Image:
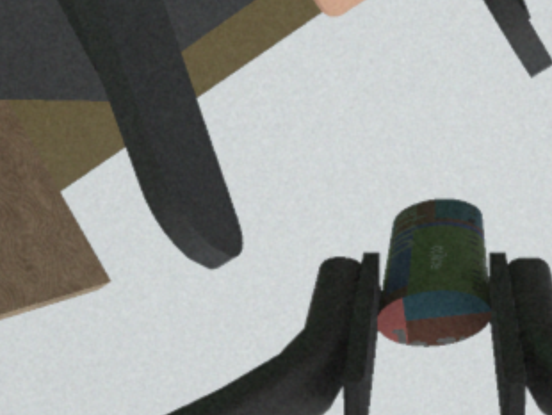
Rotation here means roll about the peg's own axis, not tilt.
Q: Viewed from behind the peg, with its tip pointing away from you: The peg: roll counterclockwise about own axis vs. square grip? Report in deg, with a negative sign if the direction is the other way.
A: 7.1
